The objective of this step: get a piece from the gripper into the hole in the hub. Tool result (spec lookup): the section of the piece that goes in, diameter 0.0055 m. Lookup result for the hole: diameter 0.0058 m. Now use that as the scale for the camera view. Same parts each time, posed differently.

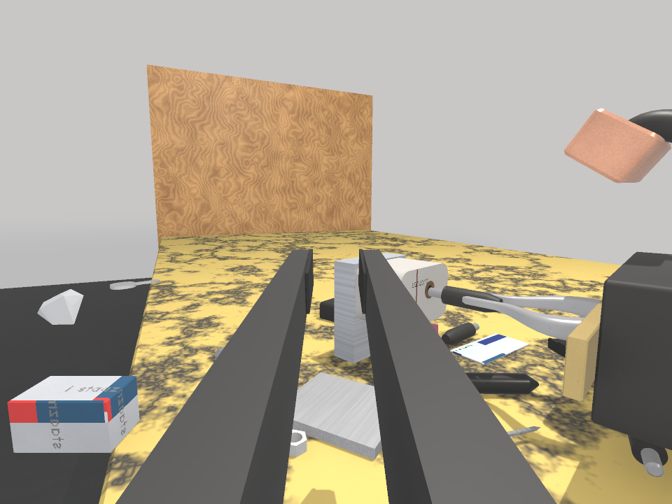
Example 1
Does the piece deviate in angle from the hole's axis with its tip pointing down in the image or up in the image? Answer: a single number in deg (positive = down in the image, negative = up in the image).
0
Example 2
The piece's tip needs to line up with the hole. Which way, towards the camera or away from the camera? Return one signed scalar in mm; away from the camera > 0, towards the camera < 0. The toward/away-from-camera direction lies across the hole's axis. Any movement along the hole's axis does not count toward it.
1.7
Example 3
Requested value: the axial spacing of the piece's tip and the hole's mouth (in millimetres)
1.0 mm

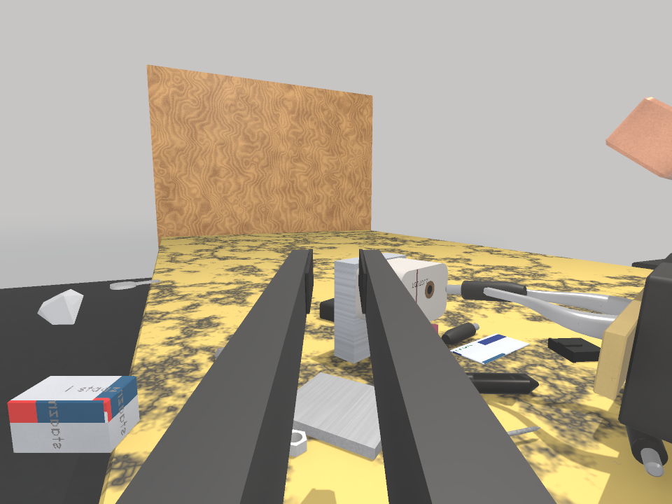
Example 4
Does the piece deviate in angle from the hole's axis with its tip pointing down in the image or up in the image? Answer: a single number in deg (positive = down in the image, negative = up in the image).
7
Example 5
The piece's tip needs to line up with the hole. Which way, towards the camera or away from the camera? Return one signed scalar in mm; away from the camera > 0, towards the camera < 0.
1.3
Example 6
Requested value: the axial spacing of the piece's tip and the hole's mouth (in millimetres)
11.8 mm

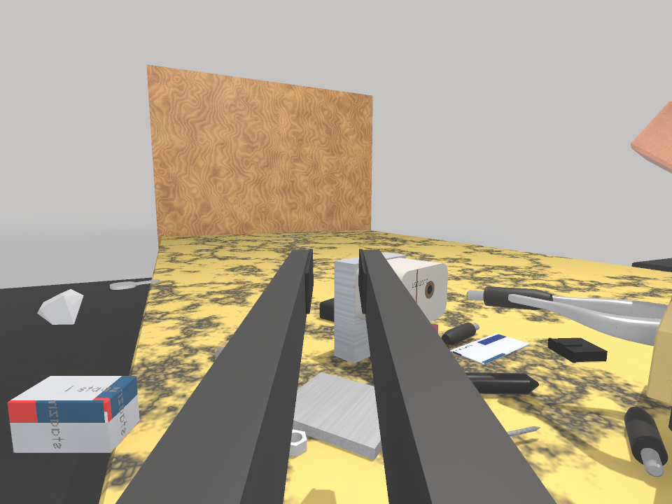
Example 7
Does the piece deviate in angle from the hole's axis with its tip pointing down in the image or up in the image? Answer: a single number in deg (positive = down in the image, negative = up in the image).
6
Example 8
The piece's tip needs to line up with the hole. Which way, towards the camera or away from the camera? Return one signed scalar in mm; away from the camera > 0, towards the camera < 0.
-3.3
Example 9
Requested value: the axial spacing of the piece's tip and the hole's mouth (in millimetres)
23.0 mm

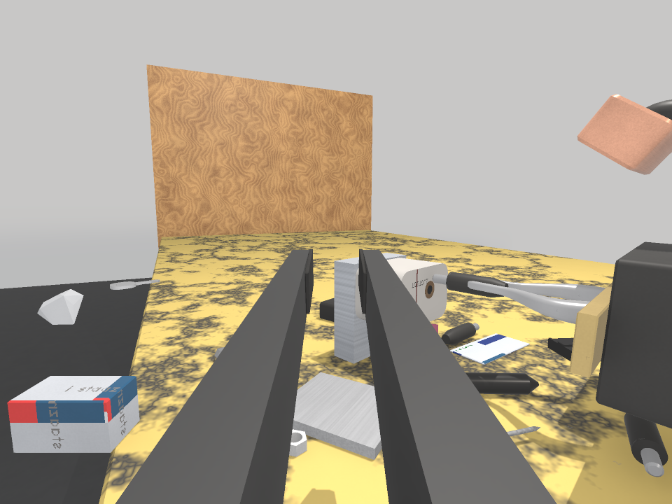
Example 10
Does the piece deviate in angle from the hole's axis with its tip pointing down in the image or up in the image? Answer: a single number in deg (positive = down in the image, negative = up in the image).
0
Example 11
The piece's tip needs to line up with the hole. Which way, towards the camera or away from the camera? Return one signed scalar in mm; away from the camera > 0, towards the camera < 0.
1.4
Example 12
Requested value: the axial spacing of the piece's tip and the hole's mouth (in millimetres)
2.3 mm

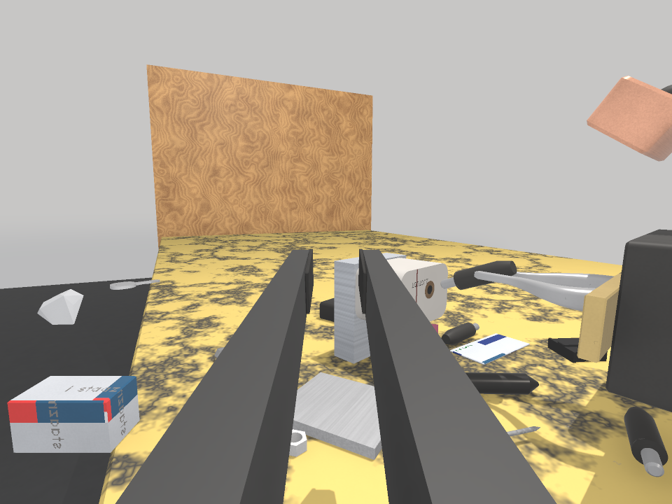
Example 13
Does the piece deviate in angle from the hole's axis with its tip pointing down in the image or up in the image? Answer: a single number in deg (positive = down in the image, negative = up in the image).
21
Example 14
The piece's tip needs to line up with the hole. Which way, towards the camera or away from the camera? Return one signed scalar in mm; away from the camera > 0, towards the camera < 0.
1.3
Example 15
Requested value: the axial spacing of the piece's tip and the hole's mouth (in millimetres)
8.5 mm

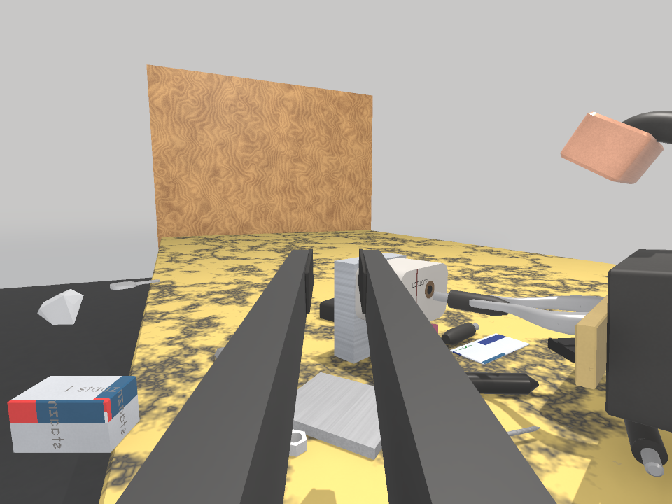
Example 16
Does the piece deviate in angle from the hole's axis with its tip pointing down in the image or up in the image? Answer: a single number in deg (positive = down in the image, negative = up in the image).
1
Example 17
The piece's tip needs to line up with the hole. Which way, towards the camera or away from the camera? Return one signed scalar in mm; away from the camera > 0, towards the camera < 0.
-1.0
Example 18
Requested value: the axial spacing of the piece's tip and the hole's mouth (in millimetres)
3.1 mm
